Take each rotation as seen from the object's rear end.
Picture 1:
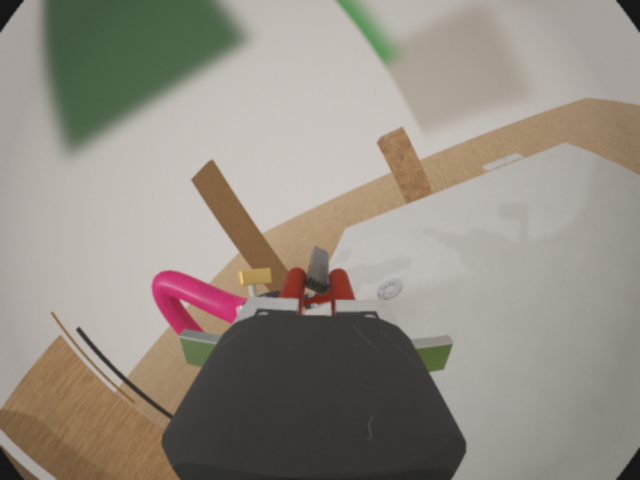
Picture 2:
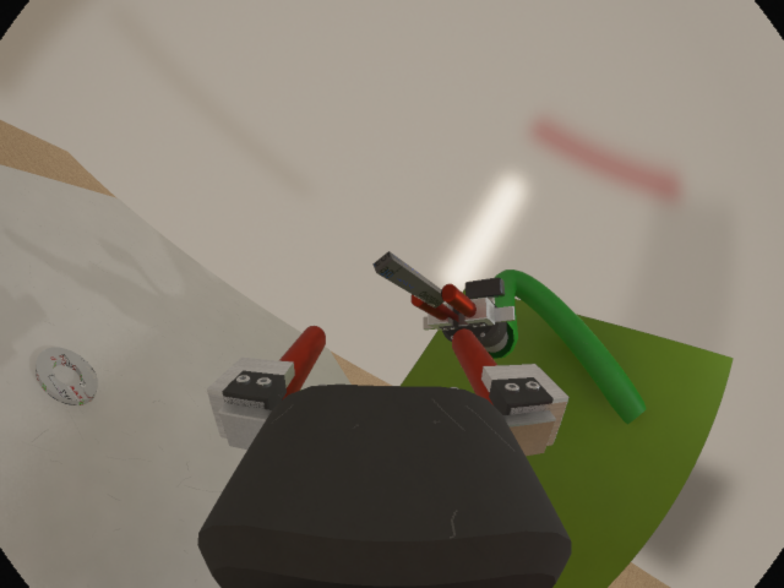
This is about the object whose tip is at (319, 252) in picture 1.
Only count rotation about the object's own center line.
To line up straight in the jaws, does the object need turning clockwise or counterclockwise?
counterclockwise

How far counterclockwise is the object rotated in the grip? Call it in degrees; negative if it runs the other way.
-28

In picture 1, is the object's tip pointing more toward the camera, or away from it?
away
